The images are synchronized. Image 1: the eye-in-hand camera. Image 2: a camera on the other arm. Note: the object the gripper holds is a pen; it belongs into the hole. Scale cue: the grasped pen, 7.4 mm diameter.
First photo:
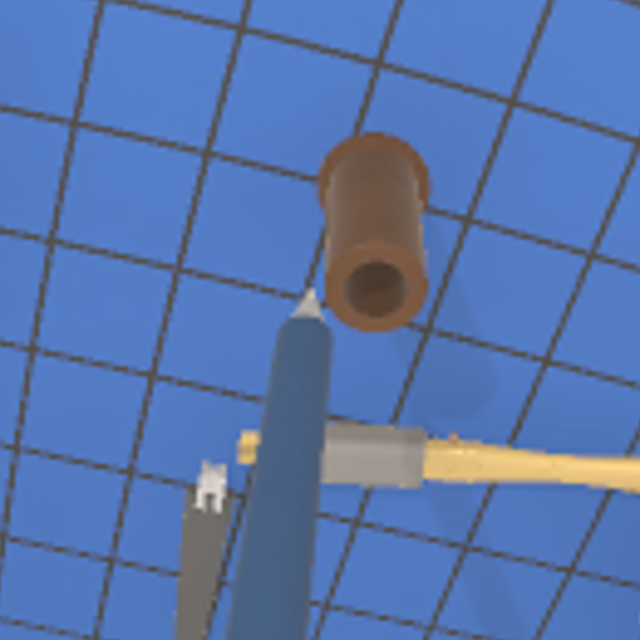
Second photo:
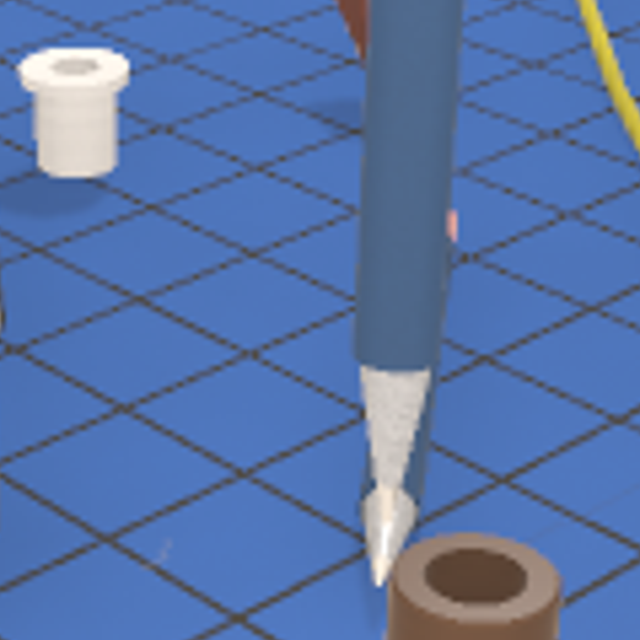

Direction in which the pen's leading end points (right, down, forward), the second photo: [-0.01, 0.91, 0.42]
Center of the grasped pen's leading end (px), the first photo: [311, 292]
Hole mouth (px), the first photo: [375, 289]
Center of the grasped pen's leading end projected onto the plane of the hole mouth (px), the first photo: [311, 285]

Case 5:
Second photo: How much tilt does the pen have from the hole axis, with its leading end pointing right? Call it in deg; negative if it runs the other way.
0
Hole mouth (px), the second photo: [475, 576]
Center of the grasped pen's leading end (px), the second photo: [386, 523]
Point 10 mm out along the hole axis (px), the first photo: [376, 323]

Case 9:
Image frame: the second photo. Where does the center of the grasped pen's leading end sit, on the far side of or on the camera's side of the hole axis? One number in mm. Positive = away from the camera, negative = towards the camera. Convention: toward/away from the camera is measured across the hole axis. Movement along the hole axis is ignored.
4.3

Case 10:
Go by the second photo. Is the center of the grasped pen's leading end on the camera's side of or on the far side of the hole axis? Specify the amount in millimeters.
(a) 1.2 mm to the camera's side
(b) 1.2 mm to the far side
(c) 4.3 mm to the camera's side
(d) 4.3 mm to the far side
d
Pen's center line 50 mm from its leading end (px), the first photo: [286, 480]
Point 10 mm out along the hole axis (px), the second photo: [483, 474]
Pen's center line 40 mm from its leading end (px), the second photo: [412, 74]
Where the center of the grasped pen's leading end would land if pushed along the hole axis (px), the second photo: [385, 542]

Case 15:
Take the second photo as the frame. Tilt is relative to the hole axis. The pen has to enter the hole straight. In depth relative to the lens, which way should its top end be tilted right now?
Toward the lens

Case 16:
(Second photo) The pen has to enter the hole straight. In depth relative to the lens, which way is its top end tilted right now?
Away from the lens
